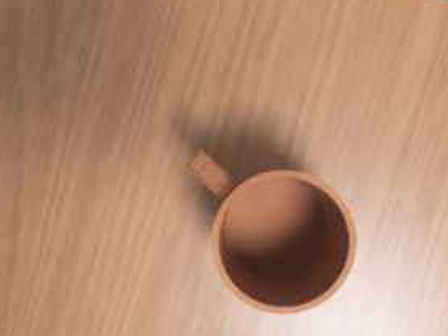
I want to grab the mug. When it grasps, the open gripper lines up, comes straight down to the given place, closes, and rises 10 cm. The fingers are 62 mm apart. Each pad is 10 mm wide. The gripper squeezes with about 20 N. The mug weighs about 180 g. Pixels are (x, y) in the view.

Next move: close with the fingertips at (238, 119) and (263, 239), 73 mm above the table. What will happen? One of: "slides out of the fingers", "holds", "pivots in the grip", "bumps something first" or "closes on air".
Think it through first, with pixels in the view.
Way in: clear.
The fingers overlap it by 6 mm from their tips.
Width at the pads: 6 mm
Once gripped, the pads press on it about 5° from head-on.
Weight: about 180 g
Center of mass: (270, 226), 29 mm horizontally from the middle of where it's gripped
The pads can hold that.
Answer: holds
